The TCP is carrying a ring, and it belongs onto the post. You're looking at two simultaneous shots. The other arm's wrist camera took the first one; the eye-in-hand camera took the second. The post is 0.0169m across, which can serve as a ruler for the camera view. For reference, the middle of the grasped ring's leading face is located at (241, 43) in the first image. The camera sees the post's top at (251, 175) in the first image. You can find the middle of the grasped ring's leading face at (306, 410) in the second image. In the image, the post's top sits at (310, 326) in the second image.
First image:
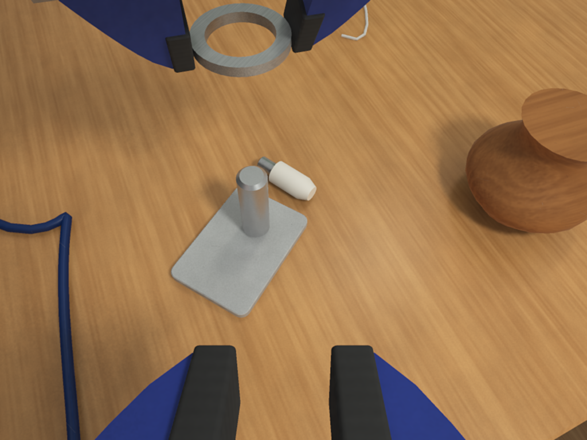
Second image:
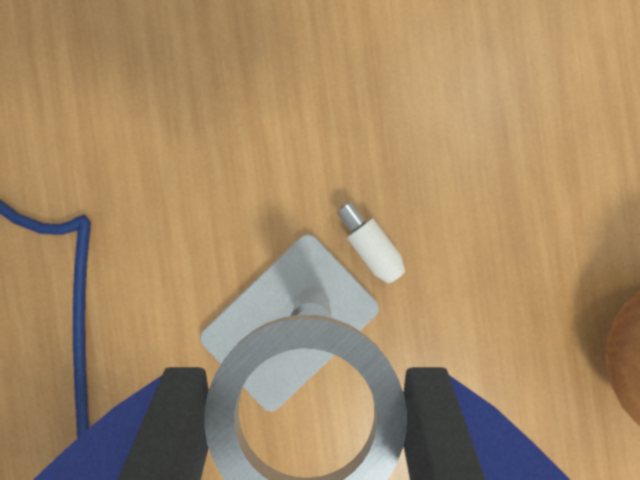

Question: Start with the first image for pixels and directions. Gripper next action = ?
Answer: It's lined up and straight, so slide it straight on.
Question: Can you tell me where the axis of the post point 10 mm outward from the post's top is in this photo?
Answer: (250, 163)
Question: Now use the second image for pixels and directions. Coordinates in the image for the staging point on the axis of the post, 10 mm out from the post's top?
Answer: (309, 331)
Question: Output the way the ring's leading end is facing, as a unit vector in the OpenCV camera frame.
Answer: [0.01, -0.01, 1.00]
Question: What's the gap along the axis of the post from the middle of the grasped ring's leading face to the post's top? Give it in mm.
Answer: 80.3 mm
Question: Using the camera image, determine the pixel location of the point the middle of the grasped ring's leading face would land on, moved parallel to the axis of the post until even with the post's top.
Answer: (312, 326)
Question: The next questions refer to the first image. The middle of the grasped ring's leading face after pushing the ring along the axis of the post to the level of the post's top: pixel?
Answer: (253, 175)
